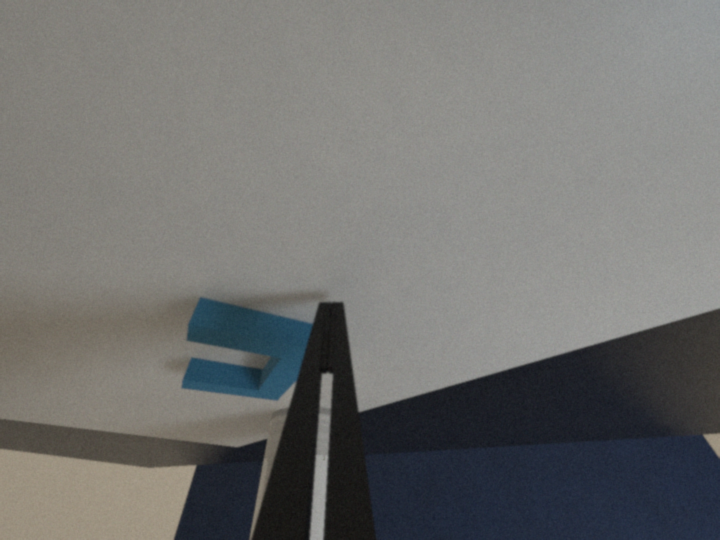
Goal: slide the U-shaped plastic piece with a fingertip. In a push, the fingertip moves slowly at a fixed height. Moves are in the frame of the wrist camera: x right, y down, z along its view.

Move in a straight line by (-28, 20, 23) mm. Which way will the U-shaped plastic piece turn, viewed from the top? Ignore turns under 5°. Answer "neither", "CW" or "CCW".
neither
